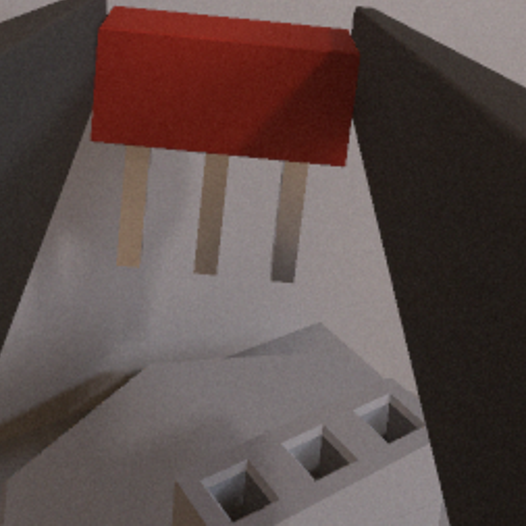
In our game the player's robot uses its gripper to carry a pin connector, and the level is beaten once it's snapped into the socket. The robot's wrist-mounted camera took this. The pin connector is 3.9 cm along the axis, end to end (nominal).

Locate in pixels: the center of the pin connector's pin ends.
(205, 268)
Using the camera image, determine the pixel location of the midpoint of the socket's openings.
(319, 451)
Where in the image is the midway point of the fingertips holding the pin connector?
(227, 42)
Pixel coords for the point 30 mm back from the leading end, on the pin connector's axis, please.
(224, 86)
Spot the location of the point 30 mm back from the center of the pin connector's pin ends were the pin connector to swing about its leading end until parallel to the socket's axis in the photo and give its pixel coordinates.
(216, 86)
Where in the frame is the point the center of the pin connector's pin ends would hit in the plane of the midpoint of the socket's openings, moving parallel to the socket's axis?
(203, 310)
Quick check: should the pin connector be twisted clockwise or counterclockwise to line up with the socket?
counterclockwise
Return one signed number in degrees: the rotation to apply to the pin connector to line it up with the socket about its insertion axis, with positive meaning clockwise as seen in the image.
-34
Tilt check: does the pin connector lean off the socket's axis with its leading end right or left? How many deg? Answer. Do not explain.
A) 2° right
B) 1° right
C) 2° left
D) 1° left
C
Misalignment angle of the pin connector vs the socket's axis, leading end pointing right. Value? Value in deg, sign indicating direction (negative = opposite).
-2
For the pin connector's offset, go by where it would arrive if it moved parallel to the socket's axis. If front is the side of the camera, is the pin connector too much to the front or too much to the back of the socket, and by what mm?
Too much to the back, 26.3 mm.
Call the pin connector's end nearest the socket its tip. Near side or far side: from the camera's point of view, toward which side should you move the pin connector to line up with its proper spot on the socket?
Near side
